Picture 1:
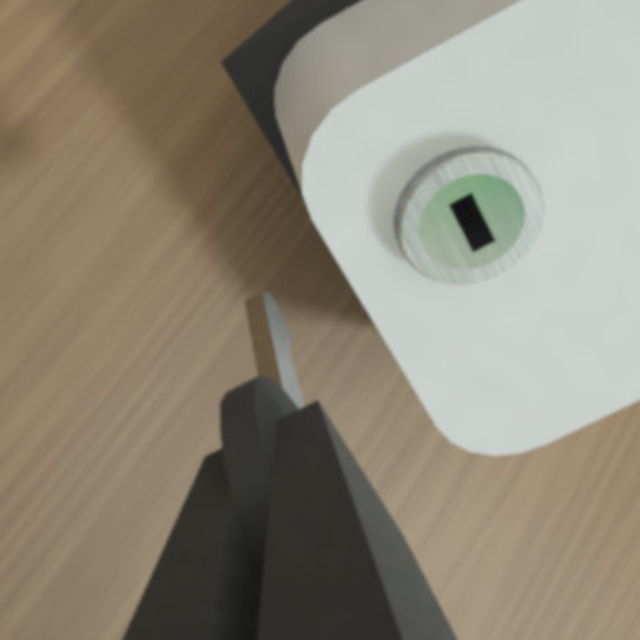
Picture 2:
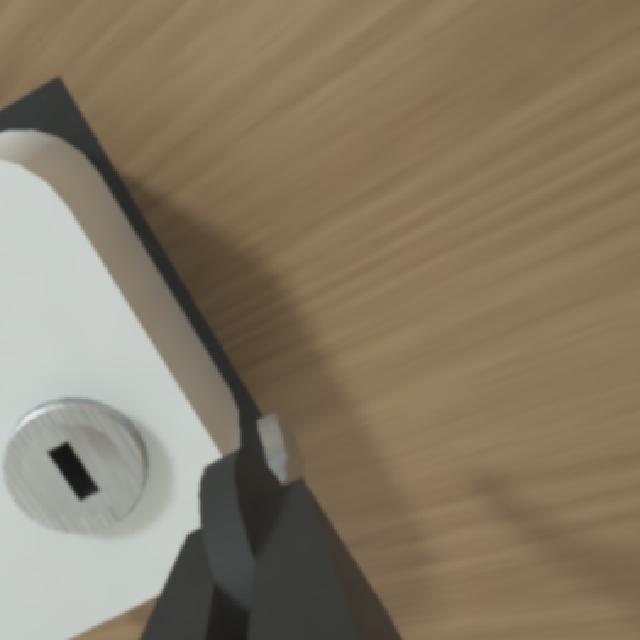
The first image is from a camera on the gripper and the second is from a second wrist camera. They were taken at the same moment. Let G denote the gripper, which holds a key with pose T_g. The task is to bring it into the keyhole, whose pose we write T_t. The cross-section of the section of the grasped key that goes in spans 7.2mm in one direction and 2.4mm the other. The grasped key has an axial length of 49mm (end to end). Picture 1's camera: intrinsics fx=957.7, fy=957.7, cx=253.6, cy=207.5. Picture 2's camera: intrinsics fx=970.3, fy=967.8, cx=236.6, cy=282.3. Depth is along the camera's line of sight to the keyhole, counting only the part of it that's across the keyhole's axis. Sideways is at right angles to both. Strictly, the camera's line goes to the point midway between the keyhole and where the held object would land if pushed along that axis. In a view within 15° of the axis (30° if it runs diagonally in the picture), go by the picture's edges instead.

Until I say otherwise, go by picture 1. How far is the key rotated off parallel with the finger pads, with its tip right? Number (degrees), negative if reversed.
0

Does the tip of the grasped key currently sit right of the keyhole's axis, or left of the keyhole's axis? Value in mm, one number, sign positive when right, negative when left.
-26.6

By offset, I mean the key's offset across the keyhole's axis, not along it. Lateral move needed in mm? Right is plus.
26.6 mm

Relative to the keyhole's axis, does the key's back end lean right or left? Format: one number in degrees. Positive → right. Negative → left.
0

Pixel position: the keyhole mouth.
(472, 222)

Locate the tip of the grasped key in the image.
(264, 303)

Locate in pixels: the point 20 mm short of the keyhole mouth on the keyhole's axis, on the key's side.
(532, 315)

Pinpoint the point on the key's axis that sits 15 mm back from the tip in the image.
(281, 382)

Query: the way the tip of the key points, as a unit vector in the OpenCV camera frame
[-0.11, -0.46, 0.88]

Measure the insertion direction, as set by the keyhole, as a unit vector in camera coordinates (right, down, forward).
[-0.11, -0.46, 0.88]

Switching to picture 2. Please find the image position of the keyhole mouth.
(73, 471)

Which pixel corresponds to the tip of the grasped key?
(279, 429)

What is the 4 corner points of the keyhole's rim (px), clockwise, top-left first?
(46, 451), (67, 440), (100, 490), (79, 501)

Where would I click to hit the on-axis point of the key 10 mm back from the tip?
(282, 467)

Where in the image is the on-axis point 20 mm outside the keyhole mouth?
(42, 557)

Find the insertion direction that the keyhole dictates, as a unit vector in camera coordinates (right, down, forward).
[0.01, -0.27, 0.96]

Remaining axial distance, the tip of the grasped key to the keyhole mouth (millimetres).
3.9 mm

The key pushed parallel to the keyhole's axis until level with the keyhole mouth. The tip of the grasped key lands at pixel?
(278, 416)

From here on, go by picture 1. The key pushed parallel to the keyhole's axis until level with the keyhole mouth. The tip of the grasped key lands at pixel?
(261, 286)
